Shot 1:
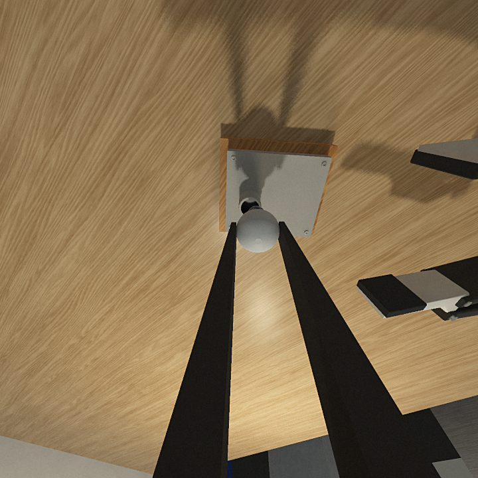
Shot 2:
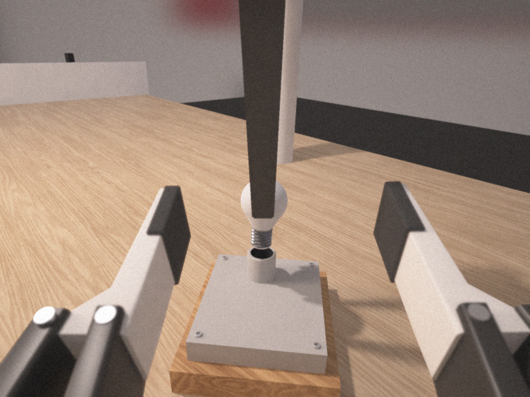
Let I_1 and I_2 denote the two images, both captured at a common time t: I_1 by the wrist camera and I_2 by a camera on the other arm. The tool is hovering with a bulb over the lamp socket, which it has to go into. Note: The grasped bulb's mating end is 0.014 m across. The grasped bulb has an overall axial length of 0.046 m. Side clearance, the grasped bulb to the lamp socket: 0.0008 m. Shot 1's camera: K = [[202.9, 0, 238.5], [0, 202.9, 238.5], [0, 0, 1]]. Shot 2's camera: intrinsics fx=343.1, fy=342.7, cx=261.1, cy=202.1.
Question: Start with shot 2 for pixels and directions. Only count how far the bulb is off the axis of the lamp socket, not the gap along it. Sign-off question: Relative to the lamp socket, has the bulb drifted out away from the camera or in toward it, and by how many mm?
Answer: In toward the camera, 4.7 mm
